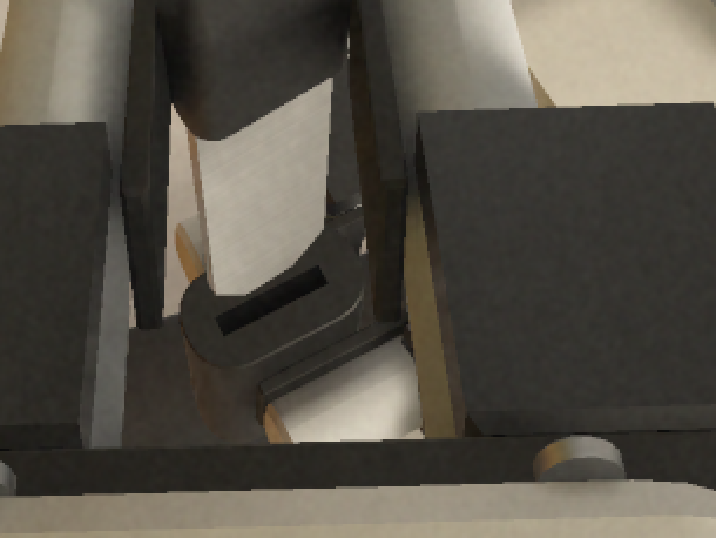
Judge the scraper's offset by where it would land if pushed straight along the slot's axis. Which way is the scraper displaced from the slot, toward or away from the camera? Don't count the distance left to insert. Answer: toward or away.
toward
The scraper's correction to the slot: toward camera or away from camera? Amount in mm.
Away from camera, 5 mm.
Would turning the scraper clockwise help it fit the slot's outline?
Yes.
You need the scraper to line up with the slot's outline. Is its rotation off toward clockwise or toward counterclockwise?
It's off toward counterclockwise.
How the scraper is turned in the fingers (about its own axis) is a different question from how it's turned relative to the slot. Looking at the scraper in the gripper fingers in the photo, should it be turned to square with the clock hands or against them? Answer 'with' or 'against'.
with
